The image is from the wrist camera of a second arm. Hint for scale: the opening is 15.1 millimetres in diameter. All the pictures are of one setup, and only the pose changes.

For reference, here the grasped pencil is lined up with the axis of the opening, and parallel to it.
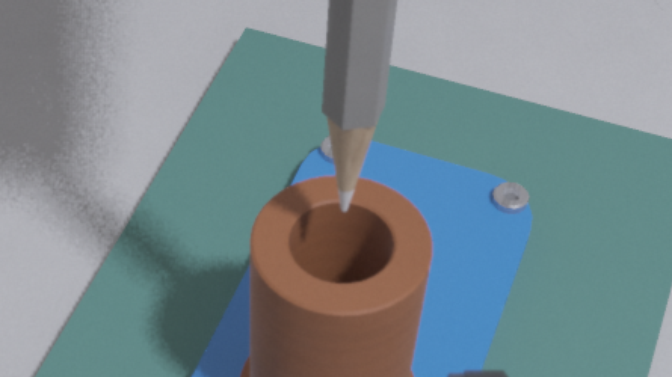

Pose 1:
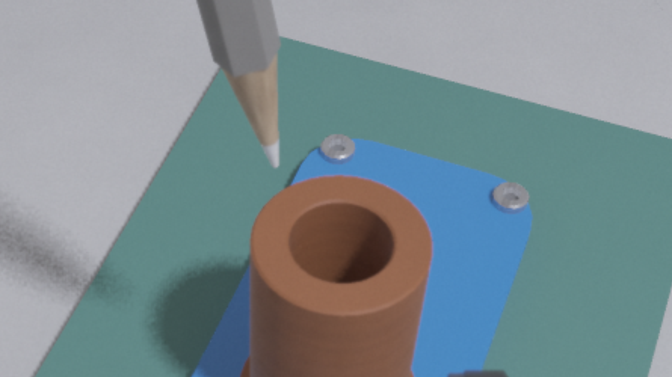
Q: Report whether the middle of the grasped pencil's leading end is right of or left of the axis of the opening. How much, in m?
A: 0.010 m left
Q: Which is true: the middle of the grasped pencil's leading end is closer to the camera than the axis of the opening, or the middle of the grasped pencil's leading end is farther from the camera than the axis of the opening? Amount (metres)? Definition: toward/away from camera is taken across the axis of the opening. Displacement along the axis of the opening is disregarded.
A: 0.004 m closer
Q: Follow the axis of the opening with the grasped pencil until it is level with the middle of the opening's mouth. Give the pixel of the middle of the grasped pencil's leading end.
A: (273, 260)
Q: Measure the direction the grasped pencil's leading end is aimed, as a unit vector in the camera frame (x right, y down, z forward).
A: [0.21, 0.58, 0.79]
